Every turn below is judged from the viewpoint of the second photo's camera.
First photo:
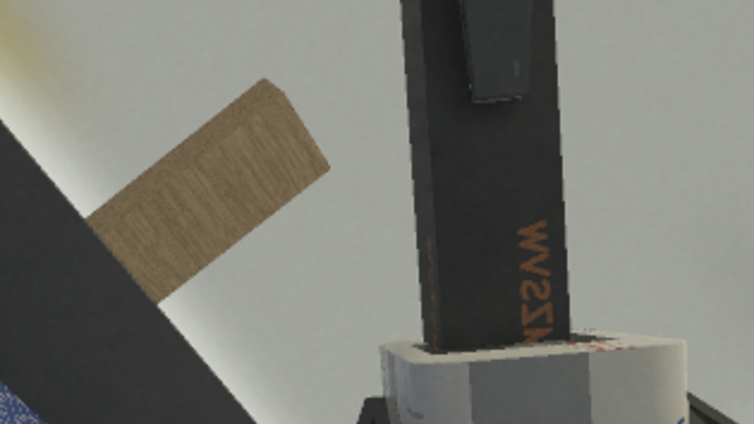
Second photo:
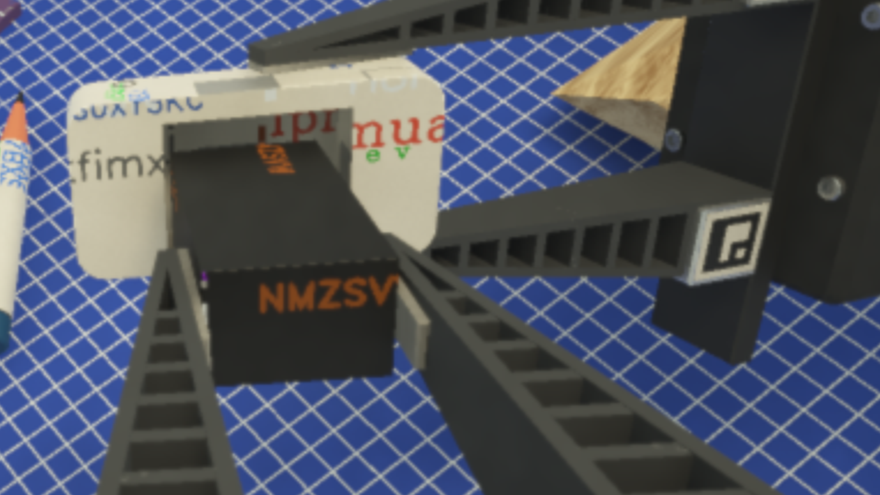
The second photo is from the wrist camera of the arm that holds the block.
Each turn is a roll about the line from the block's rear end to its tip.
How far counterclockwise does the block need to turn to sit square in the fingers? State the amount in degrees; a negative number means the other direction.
0
